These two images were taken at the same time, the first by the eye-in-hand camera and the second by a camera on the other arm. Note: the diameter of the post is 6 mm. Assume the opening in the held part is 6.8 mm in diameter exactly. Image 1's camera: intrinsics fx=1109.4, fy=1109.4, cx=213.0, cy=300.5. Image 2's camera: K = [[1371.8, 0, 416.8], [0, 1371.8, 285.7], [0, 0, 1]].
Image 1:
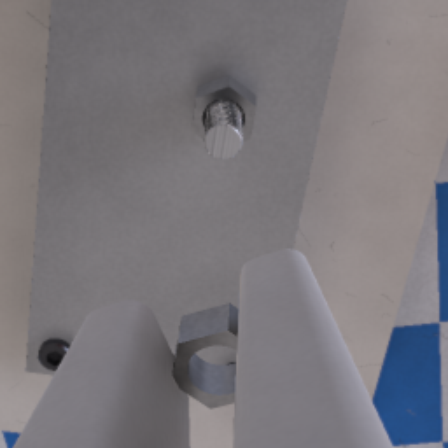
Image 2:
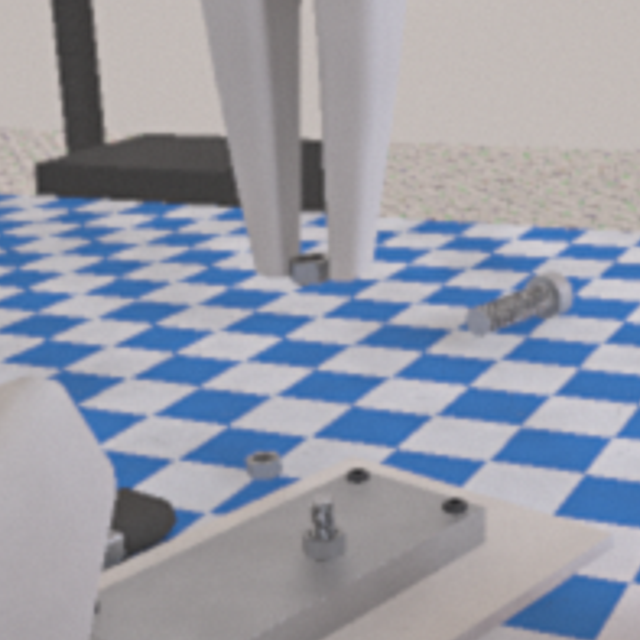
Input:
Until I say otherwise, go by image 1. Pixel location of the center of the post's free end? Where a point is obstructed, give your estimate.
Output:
(223, 142)

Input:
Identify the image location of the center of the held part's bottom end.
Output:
(221, 341)

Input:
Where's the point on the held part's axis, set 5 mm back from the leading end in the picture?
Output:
(219, 370)

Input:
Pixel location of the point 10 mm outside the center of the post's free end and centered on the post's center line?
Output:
(222, 172)

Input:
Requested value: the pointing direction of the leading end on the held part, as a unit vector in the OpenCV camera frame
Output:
[0.05, -0.59, 0.81]

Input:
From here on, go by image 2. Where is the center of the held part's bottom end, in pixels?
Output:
(313, 279)

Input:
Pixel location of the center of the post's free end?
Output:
(321, 498)

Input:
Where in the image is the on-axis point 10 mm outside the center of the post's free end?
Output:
(319, 460)

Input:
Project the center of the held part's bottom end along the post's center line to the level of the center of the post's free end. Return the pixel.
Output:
(325, 496)

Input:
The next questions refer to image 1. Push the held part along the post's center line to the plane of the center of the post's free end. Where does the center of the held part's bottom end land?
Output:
(225, 133)

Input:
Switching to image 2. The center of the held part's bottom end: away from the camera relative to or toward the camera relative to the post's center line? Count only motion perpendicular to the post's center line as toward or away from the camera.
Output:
away

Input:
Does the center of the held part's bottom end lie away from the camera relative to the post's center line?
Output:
yes

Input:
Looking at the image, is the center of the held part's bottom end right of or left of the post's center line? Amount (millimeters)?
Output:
right, 1 mm

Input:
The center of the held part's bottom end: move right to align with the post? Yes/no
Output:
no

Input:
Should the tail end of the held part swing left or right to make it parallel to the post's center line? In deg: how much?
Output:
right, 3°

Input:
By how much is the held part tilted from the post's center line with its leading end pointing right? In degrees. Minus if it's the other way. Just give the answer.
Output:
3

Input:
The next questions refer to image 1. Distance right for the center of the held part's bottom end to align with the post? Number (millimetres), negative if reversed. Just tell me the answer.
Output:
0
